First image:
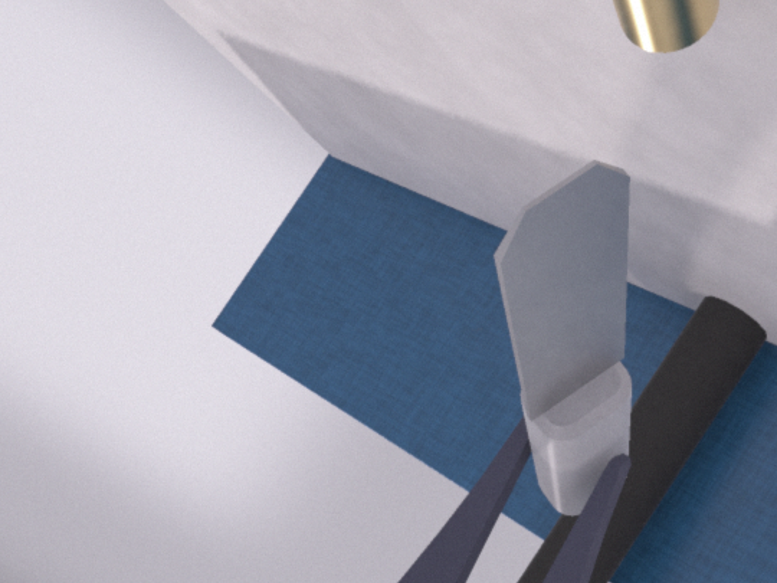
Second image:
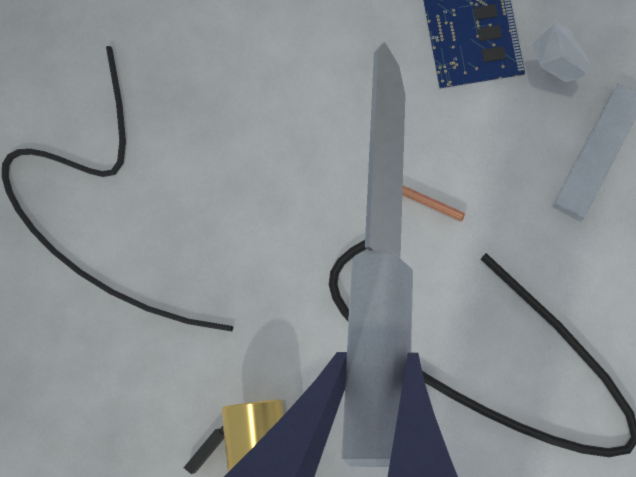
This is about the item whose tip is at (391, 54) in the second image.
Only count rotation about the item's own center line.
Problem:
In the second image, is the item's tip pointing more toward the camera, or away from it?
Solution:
Away
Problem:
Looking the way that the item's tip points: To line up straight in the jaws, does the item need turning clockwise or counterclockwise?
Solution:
Clockwise
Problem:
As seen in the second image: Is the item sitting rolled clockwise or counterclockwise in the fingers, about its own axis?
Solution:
Counterclockwise
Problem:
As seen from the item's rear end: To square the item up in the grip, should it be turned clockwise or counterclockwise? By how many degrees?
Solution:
20 degrees clockwise
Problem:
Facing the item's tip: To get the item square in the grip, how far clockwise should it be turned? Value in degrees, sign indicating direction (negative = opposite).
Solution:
-20
